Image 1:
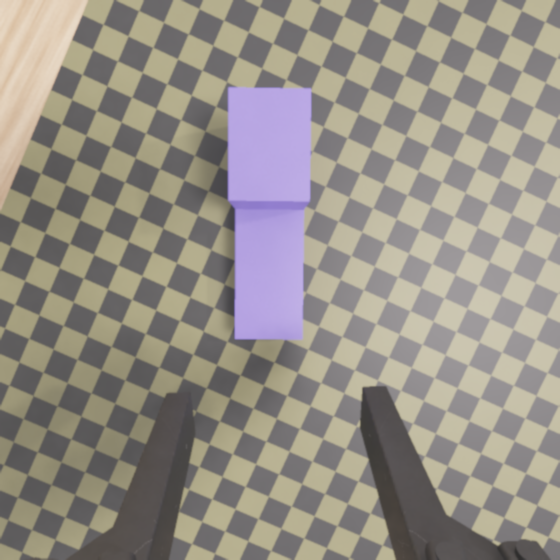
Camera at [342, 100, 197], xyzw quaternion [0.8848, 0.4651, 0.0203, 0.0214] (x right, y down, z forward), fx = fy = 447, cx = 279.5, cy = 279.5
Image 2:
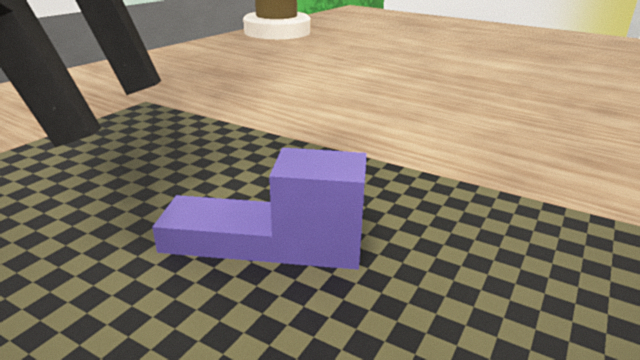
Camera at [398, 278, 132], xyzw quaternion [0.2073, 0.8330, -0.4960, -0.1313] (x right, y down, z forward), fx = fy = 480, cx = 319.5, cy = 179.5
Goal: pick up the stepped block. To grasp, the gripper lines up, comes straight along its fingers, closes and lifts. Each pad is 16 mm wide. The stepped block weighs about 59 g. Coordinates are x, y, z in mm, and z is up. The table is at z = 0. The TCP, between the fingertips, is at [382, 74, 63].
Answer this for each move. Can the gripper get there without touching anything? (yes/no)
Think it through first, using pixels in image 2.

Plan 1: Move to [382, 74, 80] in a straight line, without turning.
Path of the gripper's tip: [115, 109] to [107, 70]
Height above the table: 63 mm to 80 mm
Nothing is in the way.
Answer: yes
